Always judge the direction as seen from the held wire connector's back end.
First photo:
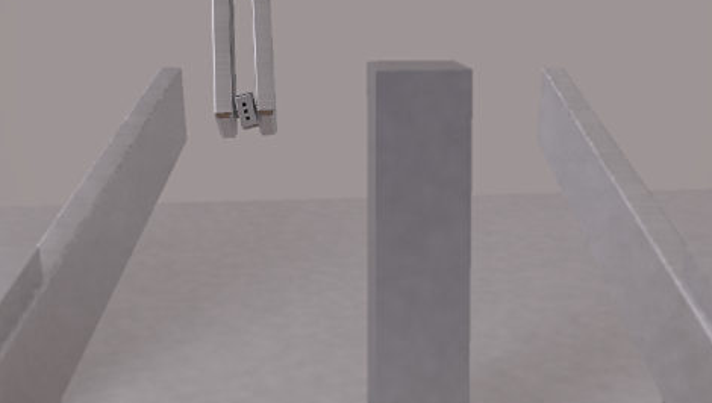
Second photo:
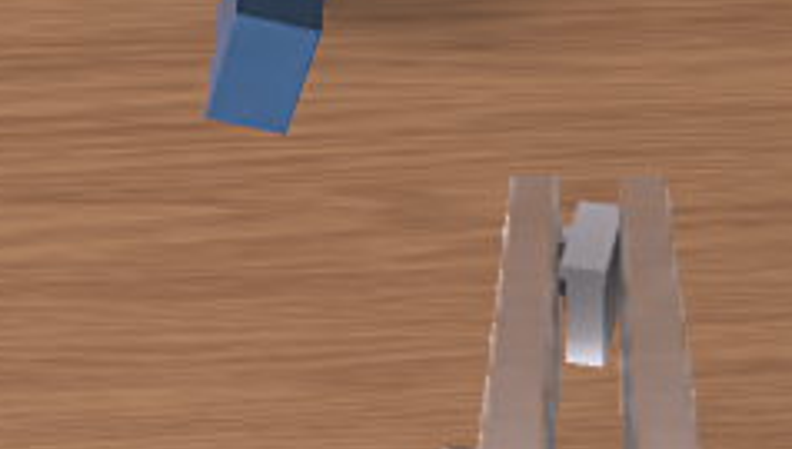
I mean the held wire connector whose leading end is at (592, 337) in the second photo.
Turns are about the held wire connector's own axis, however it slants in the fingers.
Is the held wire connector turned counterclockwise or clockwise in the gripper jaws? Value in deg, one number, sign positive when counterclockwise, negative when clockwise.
-11
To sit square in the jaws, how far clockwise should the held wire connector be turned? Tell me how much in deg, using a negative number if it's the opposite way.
-11
